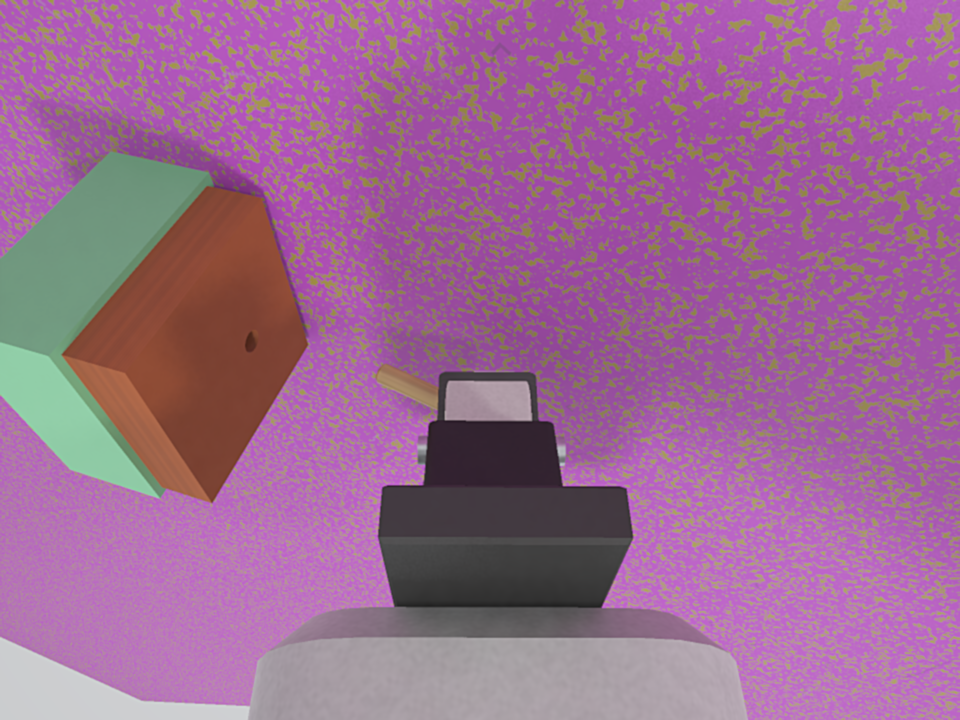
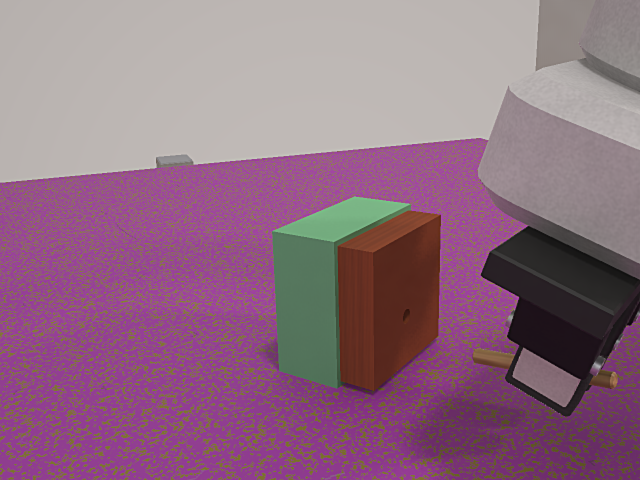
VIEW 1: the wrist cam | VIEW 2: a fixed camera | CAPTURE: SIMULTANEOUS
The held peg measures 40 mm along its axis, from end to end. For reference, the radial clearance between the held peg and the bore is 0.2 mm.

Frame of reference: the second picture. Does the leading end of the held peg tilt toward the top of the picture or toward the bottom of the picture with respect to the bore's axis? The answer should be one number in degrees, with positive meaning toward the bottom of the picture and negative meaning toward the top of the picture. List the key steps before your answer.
Leading end at (475, 355)
30 mm back along its center line: (576, 373)
If it were straight, that would be at (581, 381)
The difference has a component of 6.4 px toward the top of the picture
At about 3.8 px/mm, that's 6.4 / 3.8 = 1.7 mm
Its back end leans asin(1.7 / 30) = 3° that way, so its leading end points toward the bottom of the picture
So: 3
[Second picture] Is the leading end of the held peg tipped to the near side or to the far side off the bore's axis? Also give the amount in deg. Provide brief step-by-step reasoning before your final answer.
If it were straight, the held peg would be seen about 71° from end-on
It's seen about 62° from end-on
Its back end leans 71 - 62 = 9° to the near side, so its leading end points to the far side
So: 9° to the far side
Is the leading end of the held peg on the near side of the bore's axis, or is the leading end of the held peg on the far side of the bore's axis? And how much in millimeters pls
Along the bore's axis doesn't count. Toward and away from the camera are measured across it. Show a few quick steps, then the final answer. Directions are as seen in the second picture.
The second picture: leading end at (475, 355), bore at (406, 316)
The first picture: leading end at (379, 371), bore at (251, 341)
Let g be the gap along the axis, d the offset away from the second picture's camera, and s the offset downward in the second picture
s ≈ 6.7 mm
In the second picture it looks 21.6 mm out along the axis: 0.91 g + 0.42 d - 0.01 s = 21.6
In the first picture it looks -0.7 mm across the axis (down is positive): -0.86 d - 0.5 s = -0.7
Solving: g = 25.2 mm, d = -3.1 mm
So: 3.1 mm to the near side
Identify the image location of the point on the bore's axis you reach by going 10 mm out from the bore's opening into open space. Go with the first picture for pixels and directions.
(296, 353)
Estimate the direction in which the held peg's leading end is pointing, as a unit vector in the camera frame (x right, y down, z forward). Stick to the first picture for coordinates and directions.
[-0.90, -0.40, 0.18]
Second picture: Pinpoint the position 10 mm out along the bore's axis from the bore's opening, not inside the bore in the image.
(435, 322)
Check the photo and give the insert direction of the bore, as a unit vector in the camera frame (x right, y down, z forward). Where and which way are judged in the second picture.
[-0.83, -0.15, 0.54]
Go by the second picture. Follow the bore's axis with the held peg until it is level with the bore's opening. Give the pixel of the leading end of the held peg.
(397, 336)
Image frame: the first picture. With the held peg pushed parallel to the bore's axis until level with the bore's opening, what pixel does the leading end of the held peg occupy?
(269, 342)
